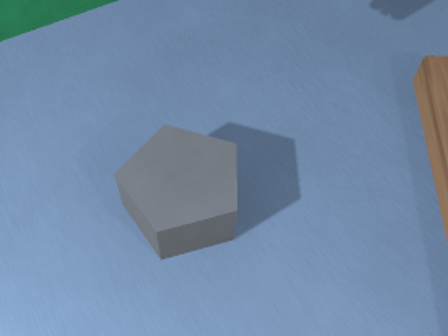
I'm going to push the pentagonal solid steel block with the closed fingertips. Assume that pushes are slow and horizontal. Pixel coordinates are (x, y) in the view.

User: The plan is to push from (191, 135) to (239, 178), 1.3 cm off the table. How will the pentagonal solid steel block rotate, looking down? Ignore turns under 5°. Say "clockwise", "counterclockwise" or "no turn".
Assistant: clockwise
